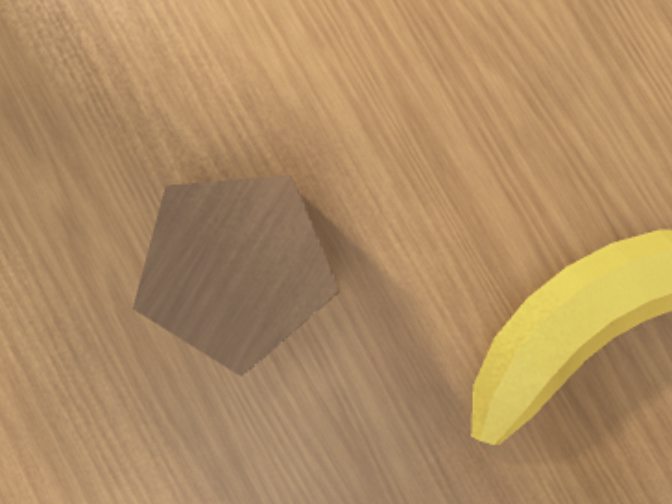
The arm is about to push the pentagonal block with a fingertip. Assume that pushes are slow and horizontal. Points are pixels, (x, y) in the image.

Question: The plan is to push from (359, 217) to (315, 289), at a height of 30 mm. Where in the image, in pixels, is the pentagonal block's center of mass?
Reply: (242, 268)

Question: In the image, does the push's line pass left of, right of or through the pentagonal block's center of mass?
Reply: Right of it

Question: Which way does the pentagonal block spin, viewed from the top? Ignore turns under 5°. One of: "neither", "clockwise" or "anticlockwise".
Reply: clockwise
